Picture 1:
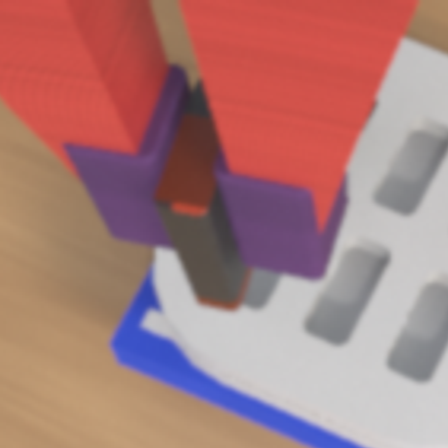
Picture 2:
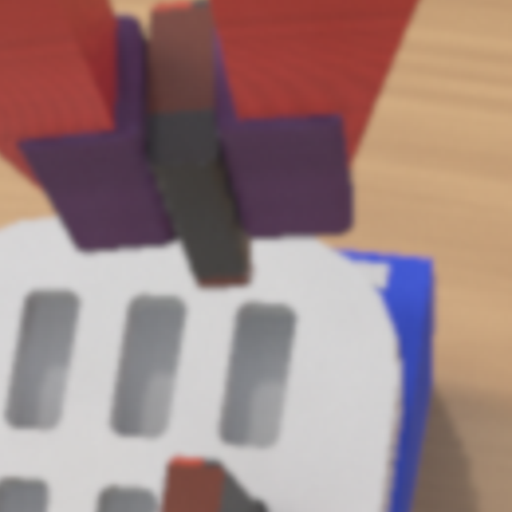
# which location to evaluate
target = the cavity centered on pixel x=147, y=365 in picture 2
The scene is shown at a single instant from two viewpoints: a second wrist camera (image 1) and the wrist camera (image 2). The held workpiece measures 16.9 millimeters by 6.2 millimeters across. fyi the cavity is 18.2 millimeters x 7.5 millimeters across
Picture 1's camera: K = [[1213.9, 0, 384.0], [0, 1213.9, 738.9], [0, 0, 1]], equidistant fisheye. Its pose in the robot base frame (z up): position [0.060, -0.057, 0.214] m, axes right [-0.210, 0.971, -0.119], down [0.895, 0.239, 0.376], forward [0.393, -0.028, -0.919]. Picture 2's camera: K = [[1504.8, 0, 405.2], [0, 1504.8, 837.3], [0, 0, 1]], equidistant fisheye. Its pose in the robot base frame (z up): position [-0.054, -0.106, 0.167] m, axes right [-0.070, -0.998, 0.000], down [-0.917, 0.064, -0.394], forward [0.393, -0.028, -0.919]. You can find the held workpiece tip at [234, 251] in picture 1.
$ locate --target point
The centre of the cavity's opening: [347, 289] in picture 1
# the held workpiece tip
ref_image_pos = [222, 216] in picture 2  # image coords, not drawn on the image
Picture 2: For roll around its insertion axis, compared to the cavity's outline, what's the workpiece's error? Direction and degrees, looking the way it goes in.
Counterclockwise 10°
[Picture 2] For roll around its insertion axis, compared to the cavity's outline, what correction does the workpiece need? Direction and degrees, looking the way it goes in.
Clockwise 10°
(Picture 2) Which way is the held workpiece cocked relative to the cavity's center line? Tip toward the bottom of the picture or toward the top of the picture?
Down
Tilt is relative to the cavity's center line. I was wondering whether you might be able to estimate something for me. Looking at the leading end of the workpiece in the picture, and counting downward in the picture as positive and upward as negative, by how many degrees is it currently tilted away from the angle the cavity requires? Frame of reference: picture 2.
+2°
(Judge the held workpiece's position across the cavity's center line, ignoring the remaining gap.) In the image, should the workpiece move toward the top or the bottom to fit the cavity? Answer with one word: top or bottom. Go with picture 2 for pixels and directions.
bottom
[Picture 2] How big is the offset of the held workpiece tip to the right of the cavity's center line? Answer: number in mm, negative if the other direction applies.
13.4
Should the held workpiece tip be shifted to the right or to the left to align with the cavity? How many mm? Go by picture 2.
Left, 13.4 mm
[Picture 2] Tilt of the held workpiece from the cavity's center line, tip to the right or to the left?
Left
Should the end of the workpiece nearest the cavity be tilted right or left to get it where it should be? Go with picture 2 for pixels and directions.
right
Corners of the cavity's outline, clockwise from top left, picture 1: [350, 231], [395, 250], [344, 349], [298, 329]
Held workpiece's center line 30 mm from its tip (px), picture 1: [202, 145]
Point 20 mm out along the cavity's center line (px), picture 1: [353, 234]
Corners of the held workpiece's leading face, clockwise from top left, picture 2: [193, 148], [251, 144], [253, 287], [194, 290]
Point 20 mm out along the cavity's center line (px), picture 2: [106, 317]
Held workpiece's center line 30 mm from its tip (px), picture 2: [183, 83]
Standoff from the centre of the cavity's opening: 24.7 mm
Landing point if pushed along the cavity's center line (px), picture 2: [258, 288]
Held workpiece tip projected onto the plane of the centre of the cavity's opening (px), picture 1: [242, 317]
